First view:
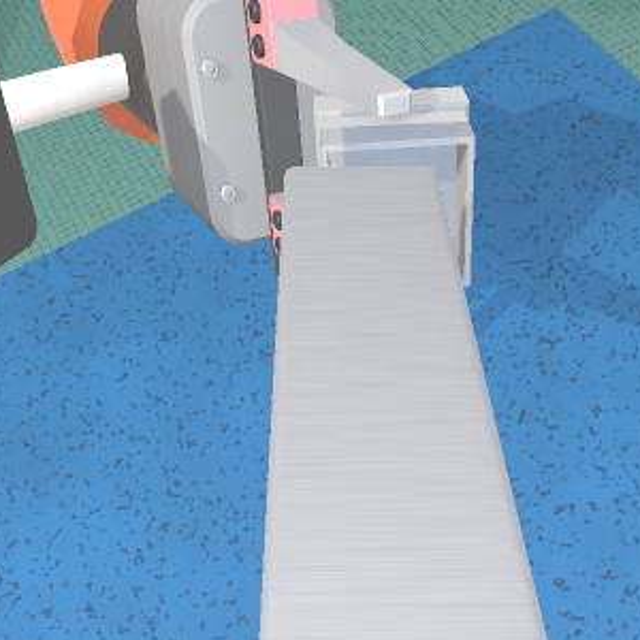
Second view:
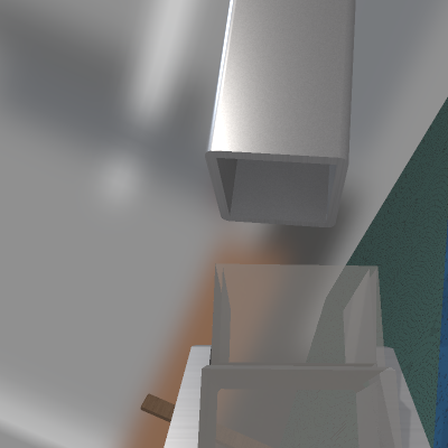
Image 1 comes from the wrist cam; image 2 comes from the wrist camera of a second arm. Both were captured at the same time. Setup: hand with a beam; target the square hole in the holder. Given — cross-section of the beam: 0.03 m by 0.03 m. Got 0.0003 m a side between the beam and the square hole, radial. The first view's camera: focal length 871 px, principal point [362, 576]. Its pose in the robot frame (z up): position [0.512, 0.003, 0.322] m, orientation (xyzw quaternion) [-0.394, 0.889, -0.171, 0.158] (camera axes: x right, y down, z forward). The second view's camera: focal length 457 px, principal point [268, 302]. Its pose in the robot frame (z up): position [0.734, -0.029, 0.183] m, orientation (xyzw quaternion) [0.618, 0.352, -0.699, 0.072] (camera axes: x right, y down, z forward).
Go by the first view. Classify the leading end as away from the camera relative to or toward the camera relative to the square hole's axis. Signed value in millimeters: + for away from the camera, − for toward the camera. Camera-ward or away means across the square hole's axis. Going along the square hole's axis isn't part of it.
-4.7
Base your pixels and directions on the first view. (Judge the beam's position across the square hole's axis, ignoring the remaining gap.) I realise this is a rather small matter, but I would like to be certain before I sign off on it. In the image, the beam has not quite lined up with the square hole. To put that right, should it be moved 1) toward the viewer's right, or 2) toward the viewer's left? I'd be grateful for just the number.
1
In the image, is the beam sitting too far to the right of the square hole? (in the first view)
No
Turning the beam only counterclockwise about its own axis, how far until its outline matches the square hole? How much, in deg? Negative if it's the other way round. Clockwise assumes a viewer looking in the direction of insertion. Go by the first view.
3.2
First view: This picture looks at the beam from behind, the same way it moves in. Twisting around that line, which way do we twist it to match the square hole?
Counterclockwise.
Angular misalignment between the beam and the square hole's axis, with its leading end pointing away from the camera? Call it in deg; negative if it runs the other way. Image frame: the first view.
-4.9
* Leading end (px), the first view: [360, 240]
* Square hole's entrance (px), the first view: [399, 219]
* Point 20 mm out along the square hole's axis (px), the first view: [405, 254]
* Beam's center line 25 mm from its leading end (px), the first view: [365, 302]
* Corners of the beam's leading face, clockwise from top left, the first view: [283, 166], [437, 165], [427, 305], [291, 307]
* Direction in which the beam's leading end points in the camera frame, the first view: [-0.04, -0.73, 0.69]
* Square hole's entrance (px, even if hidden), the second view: [291, 291]
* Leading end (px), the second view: [277, 193]
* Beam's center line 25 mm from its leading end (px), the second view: [285, 107]
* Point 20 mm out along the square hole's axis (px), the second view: [290, 217]
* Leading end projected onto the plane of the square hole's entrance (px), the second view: [277, 277]
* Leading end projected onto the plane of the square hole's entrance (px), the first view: [357, 205]
